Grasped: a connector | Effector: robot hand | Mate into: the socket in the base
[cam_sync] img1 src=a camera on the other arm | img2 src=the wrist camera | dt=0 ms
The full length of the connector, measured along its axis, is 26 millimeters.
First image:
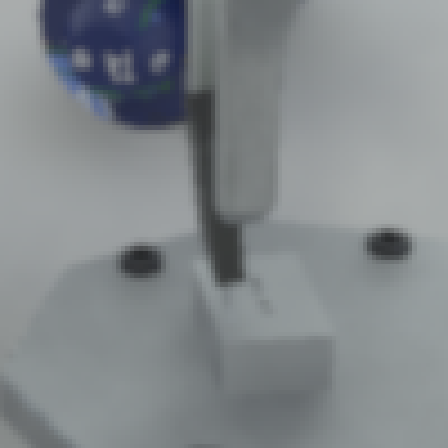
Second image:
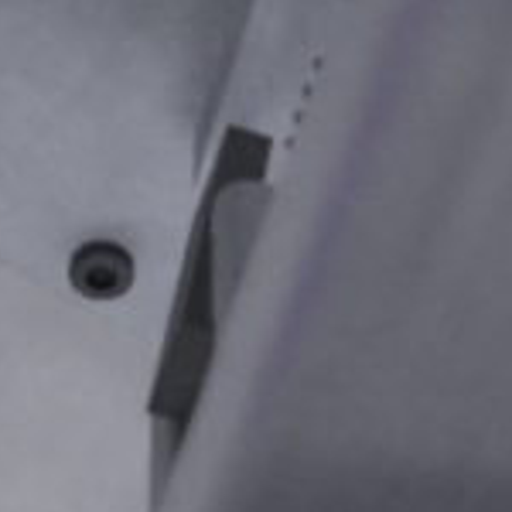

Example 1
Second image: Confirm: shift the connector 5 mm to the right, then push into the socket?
No. Tilt the connector's back end 11° to the right and 7° nearer to the camera, pivoting on its tip. Then make that move, and push it straight in.
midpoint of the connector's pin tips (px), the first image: (226, 297)
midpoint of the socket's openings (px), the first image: (260, 296)
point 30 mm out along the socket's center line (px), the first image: (269, 58)
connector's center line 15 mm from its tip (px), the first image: (215, 195)
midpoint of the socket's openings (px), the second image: (306, 106)
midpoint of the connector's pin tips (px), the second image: (244, 124)
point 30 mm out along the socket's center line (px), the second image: (334, 365)
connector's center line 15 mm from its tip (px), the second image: (213, 261)
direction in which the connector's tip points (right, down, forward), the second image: [0.16, -0.70, 0.70]
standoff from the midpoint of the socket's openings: 1 mm
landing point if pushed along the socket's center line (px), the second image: (243, 115)
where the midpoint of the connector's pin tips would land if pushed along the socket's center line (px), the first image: (226, 307)
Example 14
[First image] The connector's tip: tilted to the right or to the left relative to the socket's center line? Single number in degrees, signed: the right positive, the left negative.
6
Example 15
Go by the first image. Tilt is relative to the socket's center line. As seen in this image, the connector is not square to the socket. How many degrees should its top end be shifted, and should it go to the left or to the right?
6 degrees, to the right
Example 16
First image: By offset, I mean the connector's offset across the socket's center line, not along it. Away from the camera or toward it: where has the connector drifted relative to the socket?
Toward it
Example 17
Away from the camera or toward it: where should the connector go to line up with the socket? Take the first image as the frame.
Away from it
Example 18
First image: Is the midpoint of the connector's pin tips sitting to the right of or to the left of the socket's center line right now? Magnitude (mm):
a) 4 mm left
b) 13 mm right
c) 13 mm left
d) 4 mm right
a
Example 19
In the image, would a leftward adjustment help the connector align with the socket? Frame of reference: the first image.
No
